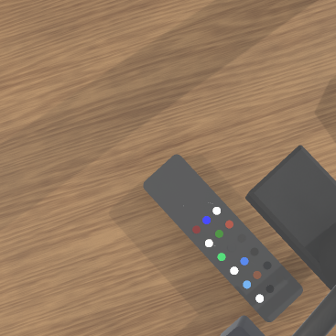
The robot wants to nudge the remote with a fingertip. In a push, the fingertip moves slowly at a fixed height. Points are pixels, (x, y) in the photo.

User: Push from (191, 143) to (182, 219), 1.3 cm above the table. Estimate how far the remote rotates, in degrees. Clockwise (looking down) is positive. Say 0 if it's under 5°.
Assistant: -28
